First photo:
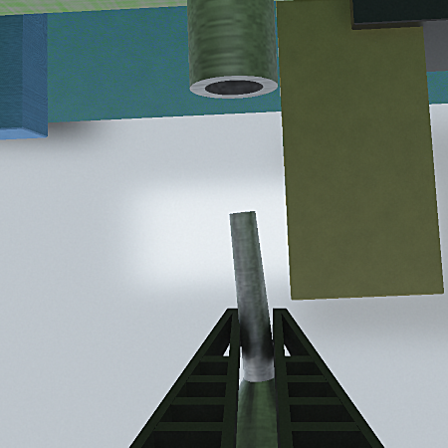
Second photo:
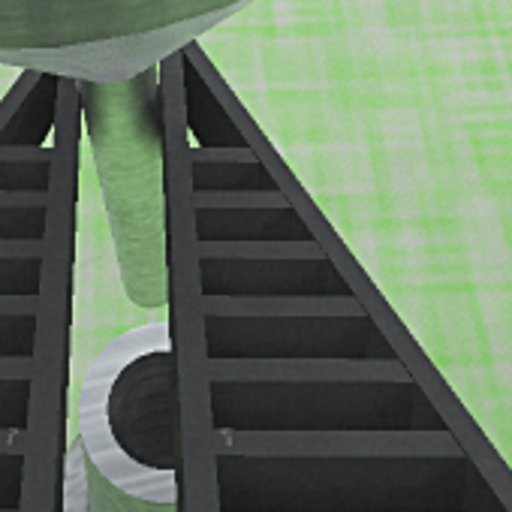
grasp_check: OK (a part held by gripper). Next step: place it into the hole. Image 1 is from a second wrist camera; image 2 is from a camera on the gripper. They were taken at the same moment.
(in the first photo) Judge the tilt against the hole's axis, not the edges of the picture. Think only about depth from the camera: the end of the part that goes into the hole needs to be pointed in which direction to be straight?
Away from the camera
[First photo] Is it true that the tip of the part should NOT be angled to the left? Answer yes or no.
yes
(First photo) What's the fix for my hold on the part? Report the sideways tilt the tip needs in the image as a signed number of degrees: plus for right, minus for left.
4°
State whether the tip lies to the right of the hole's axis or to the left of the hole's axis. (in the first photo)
Right
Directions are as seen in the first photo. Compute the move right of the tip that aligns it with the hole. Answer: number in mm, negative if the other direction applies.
-0.6
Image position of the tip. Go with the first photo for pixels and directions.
[242, 212]
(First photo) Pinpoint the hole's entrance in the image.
[234, 88]
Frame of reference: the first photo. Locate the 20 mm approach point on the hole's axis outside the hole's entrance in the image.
[237, 183]
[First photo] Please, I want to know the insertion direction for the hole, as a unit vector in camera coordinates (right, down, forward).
[-0.04, -0.99, 0.10]
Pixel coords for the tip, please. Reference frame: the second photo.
[152, 281]
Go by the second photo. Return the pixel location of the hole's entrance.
[165, 408]
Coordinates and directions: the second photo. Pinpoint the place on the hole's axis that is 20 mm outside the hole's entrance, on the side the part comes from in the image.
[160, 312]
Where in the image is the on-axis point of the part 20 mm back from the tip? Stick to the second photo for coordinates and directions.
[129, 148]
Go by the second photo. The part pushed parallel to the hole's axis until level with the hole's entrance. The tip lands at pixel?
[159, 408]
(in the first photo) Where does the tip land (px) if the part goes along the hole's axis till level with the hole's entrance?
[237, 87]
